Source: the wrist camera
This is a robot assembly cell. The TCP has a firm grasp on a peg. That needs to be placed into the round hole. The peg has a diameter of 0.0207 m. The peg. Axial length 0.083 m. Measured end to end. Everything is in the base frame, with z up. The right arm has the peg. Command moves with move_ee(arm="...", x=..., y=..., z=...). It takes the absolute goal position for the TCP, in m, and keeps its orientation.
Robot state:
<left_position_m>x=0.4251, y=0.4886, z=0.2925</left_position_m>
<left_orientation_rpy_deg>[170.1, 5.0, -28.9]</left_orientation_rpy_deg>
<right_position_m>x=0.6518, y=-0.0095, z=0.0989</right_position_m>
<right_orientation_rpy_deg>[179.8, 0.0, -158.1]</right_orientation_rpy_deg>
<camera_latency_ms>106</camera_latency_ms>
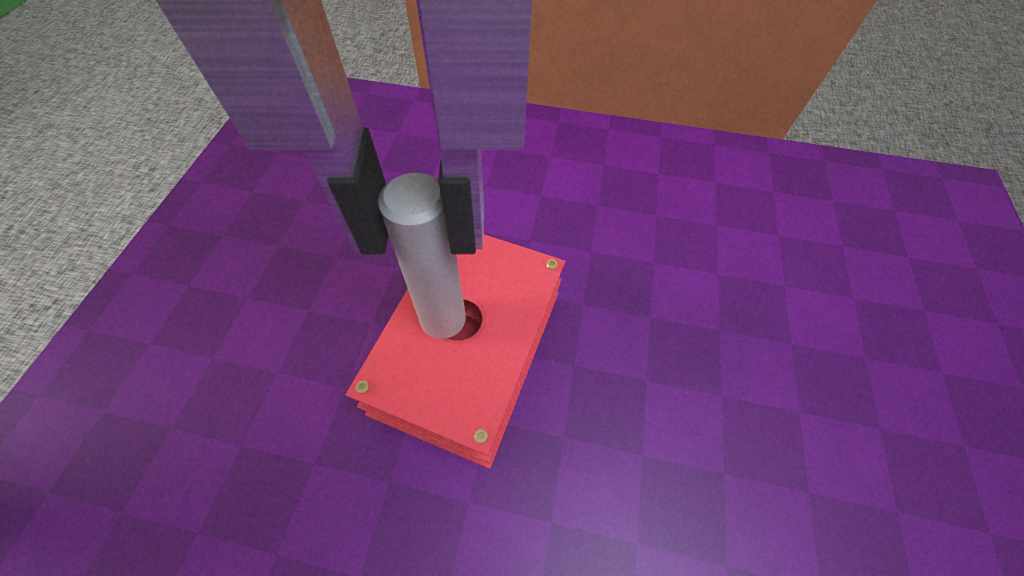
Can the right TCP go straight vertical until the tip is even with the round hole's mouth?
move_ee(arm="right", x=0.6518, y=-0.0095, z=0.0988)
